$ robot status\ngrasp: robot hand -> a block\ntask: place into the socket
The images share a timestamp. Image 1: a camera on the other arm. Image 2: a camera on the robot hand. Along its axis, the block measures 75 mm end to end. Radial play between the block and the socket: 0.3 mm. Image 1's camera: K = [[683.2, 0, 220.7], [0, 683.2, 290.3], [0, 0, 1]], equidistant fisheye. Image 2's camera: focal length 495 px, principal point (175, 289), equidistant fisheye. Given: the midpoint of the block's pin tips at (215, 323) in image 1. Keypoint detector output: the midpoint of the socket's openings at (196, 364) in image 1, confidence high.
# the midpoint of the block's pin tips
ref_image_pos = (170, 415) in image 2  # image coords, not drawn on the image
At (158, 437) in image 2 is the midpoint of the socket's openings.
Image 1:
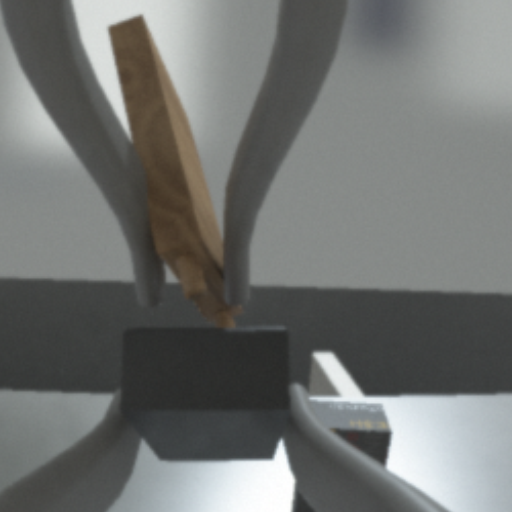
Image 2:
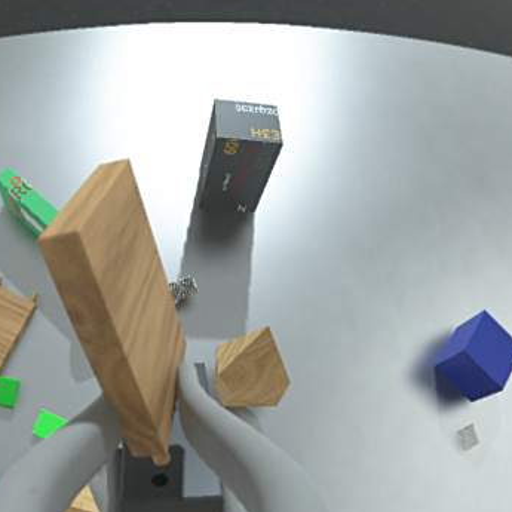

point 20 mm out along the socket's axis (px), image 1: (197, 280)
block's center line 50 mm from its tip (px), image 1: (169, 145)
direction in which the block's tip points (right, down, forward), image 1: [0.24, 0.89, -0.38]
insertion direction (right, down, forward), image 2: [0.01, 0.86, 0.51]
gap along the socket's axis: 0.96 cm
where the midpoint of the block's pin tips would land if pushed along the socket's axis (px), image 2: (171, 436)
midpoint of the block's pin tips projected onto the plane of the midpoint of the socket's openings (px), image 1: (215, 364)

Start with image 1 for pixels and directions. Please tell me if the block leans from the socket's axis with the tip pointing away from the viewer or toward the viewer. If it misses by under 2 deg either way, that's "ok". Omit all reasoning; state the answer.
ok

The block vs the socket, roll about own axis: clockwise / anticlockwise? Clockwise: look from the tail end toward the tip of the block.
clockwise

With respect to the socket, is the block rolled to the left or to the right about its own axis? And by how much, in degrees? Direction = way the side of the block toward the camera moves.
left, 10 deg

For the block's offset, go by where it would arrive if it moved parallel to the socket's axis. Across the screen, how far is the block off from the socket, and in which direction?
4.1 mm to the right

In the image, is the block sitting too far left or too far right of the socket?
Right

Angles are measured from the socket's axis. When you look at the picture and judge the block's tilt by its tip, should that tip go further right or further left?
The tip should go further left.

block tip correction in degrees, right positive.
-14

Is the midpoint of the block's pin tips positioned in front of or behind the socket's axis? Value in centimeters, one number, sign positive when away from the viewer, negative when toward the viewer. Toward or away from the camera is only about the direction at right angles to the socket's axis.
-0.01

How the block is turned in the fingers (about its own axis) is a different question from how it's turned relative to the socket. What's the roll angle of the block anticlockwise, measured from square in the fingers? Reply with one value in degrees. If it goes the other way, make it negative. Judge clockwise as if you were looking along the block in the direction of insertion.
-10
